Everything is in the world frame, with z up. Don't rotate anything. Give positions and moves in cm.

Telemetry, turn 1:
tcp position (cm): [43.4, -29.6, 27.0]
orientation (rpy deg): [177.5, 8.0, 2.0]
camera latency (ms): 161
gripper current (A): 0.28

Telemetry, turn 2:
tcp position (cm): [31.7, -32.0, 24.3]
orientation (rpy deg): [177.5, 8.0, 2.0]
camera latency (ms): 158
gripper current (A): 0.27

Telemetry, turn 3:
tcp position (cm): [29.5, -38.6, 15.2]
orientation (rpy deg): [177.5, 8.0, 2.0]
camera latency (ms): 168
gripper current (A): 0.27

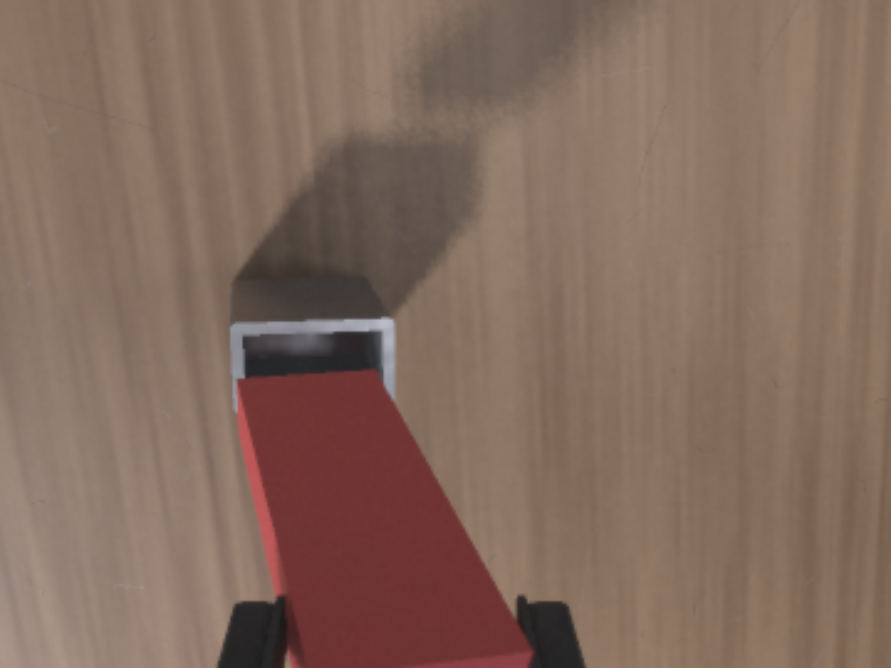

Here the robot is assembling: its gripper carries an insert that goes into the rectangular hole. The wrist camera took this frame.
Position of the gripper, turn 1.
[43.4, -29.6, 27.0]
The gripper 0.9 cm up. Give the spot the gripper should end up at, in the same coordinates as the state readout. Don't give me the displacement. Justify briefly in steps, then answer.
Now at [29.5, -38.6, 15.2]
Move by [0.0, 0.0, 0.9]
x: 29.5 + 0.0 = 29.5
y: -38.6 + 0.0 = -38.6
z: 15.2 + 0.9 = 16.1
Final answer: [29.5, -38.6, 16.1]
